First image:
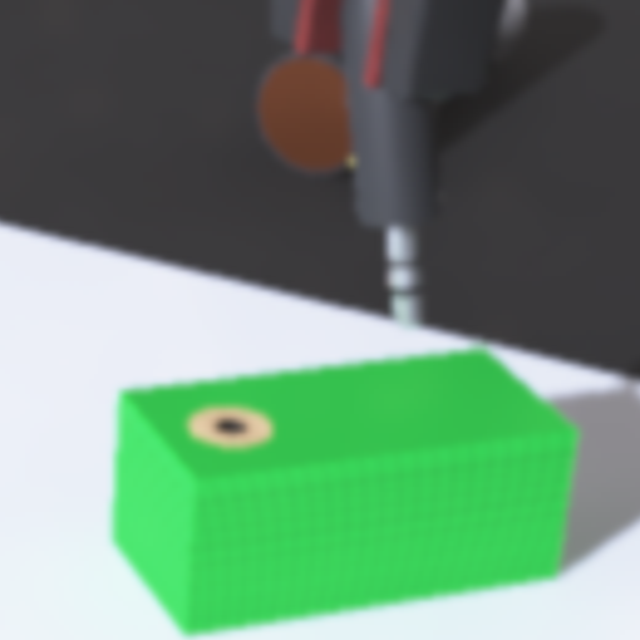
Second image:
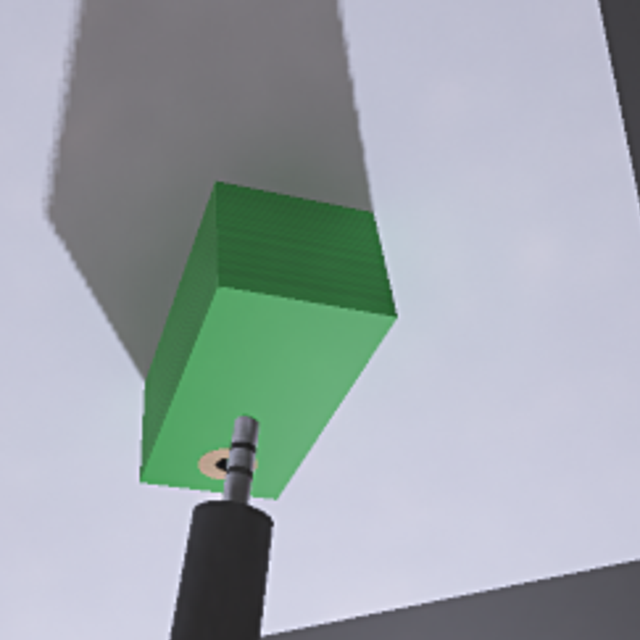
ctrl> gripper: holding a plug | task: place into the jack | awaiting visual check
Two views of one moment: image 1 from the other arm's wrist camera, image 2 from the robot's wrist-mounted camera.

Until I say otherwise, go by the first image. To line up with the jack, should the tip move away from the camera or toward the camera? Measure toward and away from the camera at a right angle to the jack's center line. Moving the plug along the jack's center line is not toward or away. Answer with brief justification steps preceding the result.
The first image: tip at (410, 324), jack at (230, 427)
The second image: tip at (247, 419), jack at (227, 464)
Let g be the gap along the axis, d the offset away from the first image's camera, and s the offset to the right in the first image
s ≈ 20.5 mm
In the first image it looks 14.2 mm out along the axis: 0.9 g + 0.44 d - 0.02 s = 14.2
In the second image it looks -5.8 mm out along the axis: 0.86 g - 0.35 d - 0.37 s = -5.8
Solving: g = 8.5 mm, d = 15.8 mm
Answer: Toward
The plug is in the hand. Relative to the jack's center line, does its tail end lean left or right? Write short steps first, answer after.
Tip at (410, 324)
20 mm back along its center line: (396, 165)
If it were straight, that would be at (427, 169)
The difference has a component of 30.6 px left
At about 8.41 px/mm, that's 30.6 / 8.41 = 3.6 mm
Its tail end leans asin(3.6 / 20) = 10° that way, so its tip points right
Answer: Left
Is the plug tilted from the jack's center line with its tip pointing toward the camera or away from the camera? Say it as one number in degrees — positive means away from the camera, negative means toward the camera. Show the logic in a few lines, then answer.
If it were straight, the plug would be seen about 66° from end-on
It's seen about 70° from end-on
Its tail end leans 70 - 66 = 4° away from the camera, so its tip points toward the camera
Answer: -4
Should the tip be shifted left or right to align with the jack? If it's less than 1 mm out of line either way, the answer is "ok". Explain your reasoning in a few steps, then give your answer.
Tip at (410, 324), jack at (230, 427)
Gap along the axis ≈ 8.5 mm
Pushed straight in, it lands at (403, 387)
Its miss has a component of 168.4 px right
Scale that way ≈ 8.23 px/mm
Offset = 168.4 / 8.23 = 20.5 mm
Answer: Left
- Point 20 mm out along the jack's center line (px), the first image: (242, 271)
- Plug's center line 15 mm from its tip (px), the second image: (231, 525)
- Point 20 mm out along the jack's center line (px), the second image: (231, 582)
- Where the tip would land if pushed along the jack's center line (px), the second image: (245, 369)
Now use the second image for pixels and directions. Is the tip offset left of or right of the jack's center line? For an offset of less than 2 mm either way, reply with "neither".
Right
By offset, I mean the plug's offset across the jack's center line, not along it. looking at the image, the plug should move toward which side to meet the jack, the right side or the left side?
the left side
